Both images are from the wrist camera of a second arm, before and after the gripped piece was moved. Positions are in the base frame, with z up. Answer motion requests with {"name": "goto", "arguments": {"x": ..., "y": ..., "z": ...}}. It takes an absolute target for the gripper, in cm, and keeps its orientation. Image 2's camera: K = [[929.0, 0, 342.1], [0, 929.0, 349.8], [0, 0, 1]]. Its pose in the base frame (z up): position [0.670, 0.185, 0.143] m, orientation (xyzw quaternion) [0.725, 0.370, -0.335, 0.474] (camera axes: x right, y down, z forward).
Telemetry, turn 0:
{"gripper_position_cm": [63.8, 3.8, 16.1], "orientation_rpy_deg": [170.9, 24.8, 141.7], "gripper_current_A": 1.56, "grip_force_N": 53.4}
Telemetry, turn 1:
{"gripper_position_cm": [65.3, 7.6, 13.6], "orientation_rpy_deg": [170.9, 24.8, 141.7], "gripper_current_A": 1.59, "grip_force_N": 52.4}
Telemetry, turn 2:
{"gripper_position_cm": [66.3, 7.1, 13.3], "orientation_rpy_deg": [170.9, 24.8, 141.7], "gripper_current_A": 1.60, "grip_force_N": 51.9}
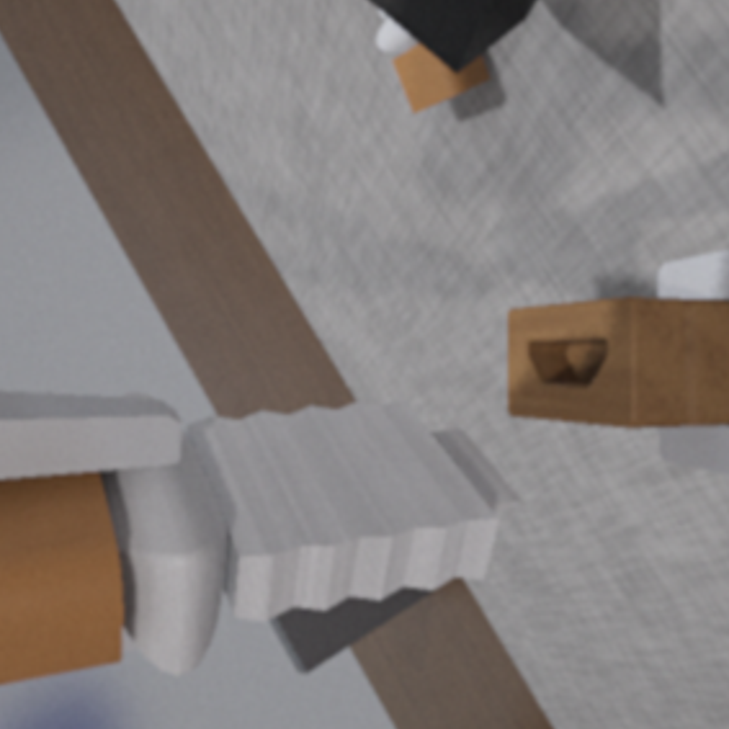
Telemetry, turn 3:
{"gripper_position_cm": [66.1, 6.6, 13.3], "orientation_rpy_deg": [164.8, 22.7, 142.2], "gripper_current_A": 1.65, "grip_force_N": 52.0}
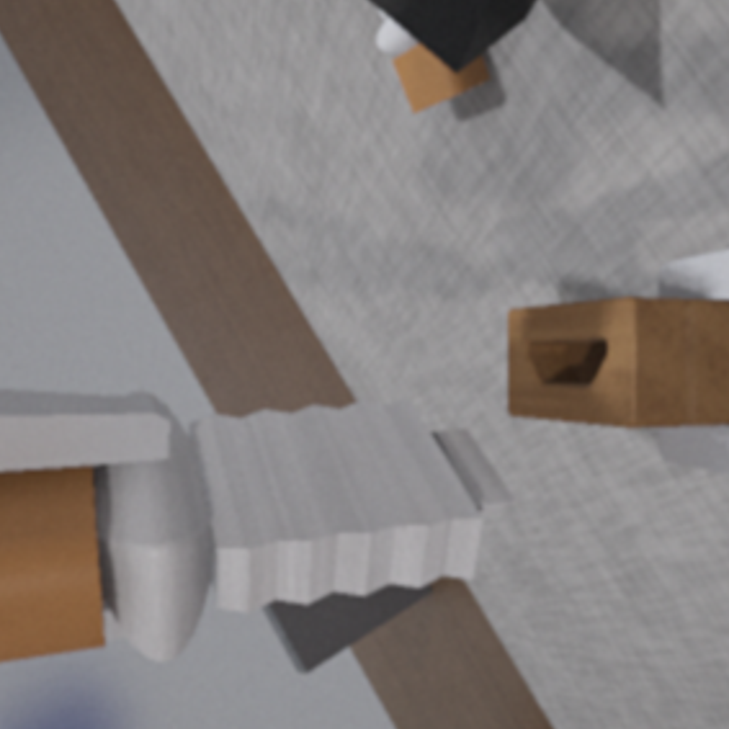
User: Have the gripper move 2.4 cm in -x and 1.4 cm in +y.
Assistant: {"name": "goto", "arguments": {"x": 63.7, "y": 8.0, "z": 13.3}}
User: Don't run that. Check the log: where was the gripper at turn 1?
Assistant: [65.3, 7.6, 13.6]
